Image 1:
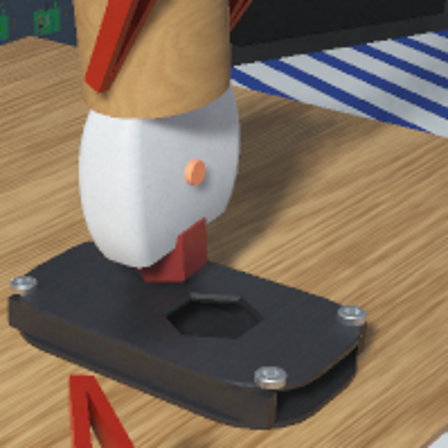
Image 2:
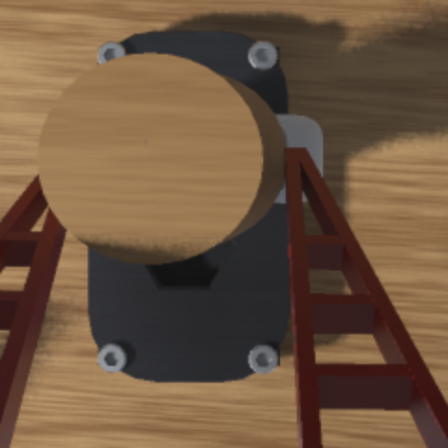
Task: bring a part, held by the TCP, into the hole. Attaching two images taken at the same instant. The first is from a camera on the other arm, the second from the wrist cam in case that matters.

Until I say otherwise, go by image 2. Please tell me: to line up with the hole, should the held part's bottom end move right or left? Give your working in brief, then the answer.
Leading end at (231, 157), hole at (185, 245)
Gap along the axis ≈ 2.5 mm
Pushed straight in, it lands at (232, 157)
Its miss has a component of 47.1 px right
Scale that way ≈ 4.64 px/mm
Offset = 47.1 / 4.64 = 10.2 mm
Answer: left
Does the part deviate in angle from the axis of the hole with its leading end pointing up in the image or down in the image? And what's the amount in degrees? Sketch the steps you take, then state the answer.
Leading end at (231, 157)
50 mm back along its center line: (184, 158)
If it were straight, that would be at (216, 165)
The difference has a component of 7.8 px up in the image
At about 6.01 px/mm, that's 7.8 / 6.01 = 1.3 mm
Its back end leans asin(1.3 / 50) = 1° that way, so its leading end points down in the image
Answer: down, 1°
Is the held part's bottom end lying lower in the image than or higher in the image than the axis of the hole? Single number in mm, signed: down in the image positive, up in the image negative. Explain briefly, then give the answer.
Leading end at (231, 157), hole at (185, 245)
Gap along the axis ≈ 2.5 mm
Pushed straight in, it lands at (232, 157)
Its miss has a component of 88.3 px up in the image
Scale that way ≈ 4.65 px/mm
Offset = 88.3 / 4.65 = 19.0 mm
Answer: -19.0
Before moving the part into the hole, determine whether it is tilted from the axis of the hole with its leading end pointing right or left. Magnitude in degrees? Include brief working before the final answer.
Leading end at (231, 157)
50 mm back along its center line: (184, 158)
If it were straight, that would be at (216, 165)
The difference has a component of 32.2 px left
At about 6.0 px/mm, that's 32.2 / 6.0 = 5.4 mm
Its back end leans asin(5.4 / 50) = 6° that way, so its leading end points right
Answer: right, 6°
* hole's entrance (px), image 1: (212, 315)
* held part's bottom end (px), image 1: (168, 264)
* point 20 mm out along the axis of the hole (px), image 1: (216, 230)
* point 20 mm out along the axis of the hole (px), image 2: (175, 256)
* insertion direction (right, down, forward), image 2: [0.04, 0.00, 1.00]
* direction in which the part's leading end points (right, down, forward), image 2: [0.14, 0.03, 0.99]
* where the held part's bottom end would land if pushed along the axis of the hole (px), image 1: (168, 274)
